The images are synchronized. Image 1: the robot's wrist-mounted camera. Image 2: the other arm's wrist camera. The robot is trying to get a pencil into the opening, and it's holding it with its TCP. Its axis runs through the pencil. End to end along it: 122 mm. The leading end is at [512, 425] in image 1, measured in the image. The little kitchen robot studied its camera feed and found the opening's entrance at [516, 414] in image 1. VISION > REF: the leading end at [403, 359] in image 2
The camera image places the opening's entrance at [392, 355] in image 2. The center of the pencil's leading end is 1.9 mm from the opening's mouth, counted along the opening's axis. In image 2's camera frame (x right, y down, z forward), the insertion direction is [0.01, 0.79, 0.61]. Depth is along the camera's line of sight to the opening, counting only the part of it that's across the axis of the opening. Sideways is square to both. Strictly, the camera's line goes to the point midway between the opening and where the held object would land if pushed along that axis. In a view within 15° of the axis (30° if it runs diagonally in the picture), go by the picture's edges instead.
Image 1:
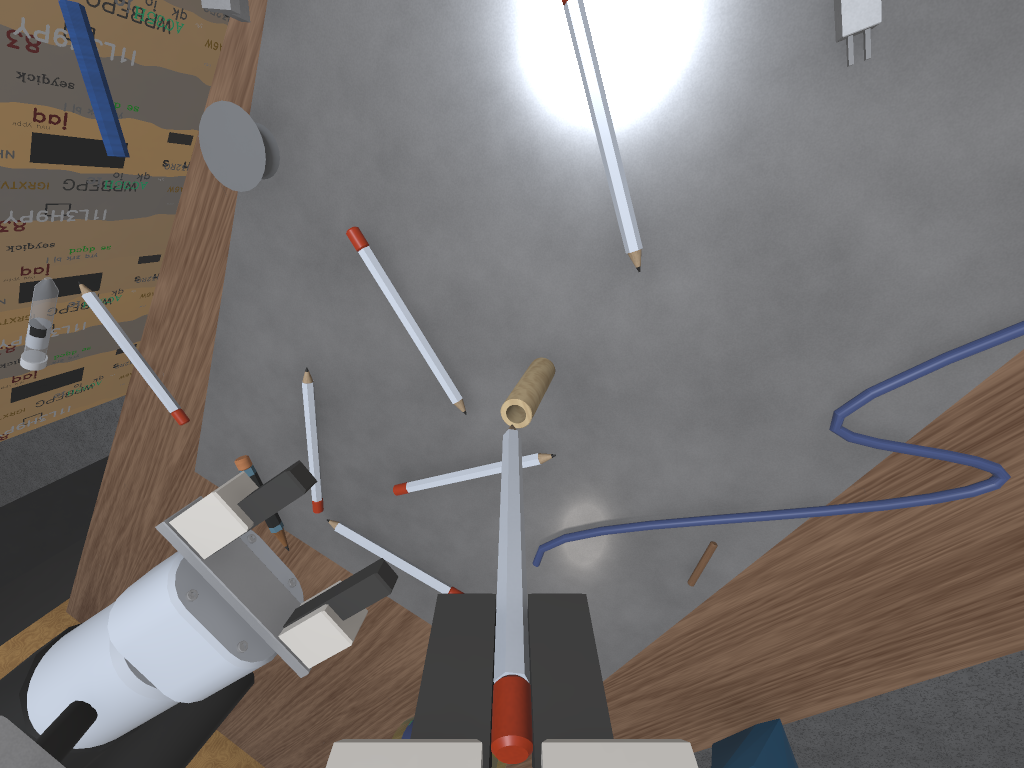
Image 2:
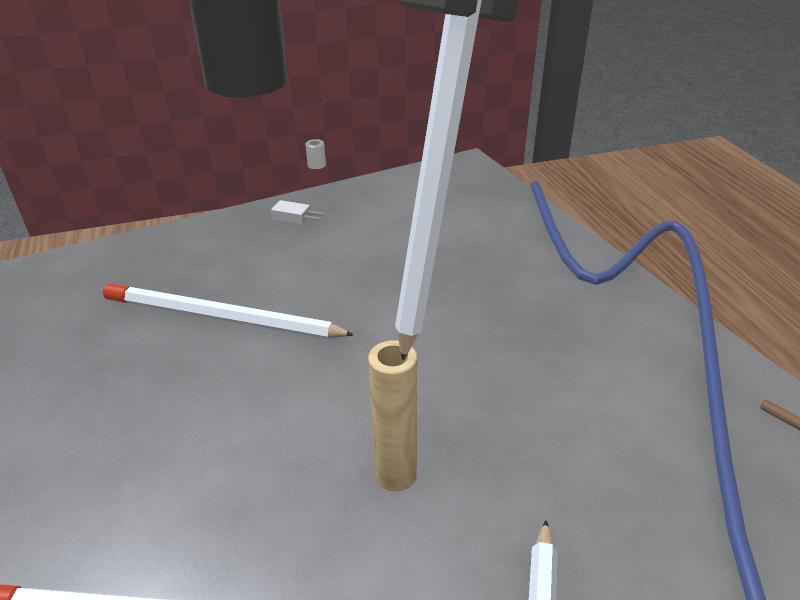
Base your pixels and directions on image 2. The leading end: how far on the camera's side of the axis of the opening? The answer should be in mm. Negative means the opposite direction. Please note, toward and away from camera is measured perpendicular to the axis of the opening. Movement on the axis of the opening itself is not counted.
+4
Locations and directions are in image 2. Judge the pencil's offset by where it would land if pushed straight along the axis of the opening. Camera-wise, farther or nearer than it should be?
Nearer
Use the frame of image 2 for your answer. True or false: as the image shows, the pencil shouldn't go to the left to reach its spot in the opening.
False
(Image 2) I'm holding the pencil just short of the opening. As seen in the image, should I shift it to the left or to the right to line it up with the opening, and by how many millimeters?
To the left, 3 mm
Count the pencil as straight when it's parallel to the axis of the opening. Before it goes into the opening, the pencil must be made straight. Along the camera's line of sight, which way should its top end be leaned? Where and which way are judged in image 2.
Toward the camera
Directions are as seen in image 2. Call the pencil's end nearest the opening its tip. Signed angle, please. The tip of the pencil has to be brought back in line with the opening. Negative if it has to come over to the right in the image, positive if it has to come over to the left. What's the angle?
-9°
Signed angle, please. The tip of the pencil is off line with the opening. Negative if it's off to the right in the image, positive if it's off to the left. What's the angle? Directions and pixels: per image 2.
9°
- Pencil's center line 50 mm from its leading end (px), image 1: [512, 497]
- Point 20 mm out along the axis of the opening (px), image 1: [502, 436]
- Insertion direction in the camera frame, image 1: [0.27, -0.38, 0.88]
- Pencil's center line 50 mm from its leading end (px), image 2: [431, 192]
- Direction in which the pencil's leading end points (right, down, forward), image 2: [-0.15, 0.90, 0.42]
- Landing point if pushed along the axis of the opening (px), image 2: [403, 364]
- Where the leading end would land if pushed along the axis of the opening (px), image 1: [513, 423]
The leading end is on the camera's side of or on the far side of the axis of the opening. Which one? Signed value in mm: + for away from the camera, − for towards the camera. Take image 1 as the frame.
+5
